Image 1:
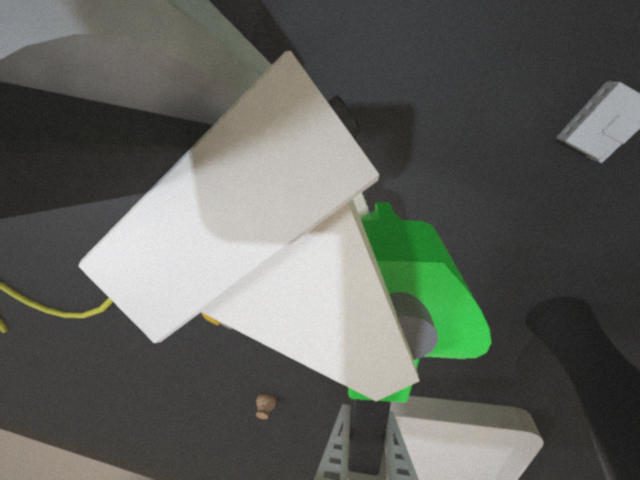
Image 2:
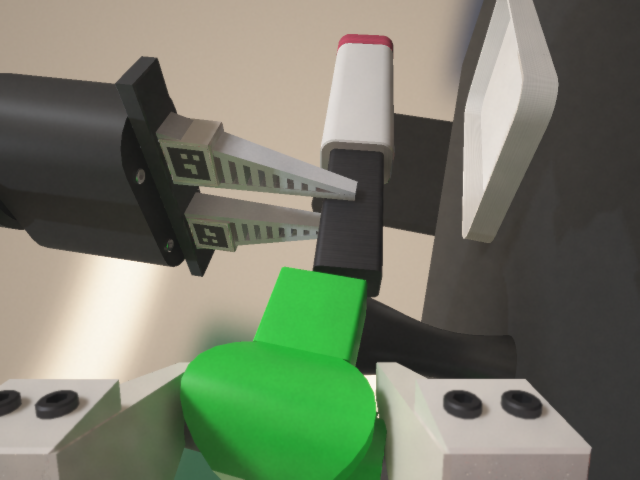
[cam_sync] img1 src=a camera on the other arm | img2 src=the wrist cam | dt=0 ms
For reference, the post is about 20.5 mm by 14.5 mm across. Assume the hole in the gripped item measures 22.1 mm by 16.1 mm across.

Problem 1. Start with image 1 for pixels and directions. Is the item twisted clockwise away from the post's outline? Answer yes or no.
No
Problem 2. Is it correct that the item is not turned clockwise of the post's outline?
Yes
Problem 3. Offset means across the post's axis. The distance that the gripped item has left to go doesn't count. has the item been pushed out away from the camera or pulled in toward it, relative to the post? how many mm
pulled in toward the camera, 6.0 mm
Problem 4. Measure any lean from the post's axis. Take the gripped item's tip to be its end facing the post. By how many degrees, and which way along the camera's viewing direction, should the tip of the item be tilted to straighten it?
8° toward the camera
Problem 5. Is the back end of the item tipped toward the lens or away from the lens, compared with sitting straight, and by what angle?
Toward the lens, 8°
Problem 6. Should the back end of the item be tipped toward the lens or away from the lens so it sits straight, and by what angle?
Away from the lens, 8°
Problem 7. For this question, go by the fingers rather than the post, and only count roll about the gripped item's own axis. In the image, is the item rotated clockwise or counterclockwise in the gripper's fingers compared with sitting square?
counterclockwise
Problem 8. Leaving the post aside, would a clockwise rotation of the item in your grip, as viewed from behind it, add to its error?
No
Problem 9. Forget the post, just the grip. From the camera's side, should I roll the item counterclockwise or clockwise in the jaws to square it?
clockwise
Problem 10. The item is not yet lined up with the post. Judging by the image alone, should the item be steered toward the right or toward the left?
Toward the left
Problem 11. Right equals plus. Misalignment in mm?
0.9 mm
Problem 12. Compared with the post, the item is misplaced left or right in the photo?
Right
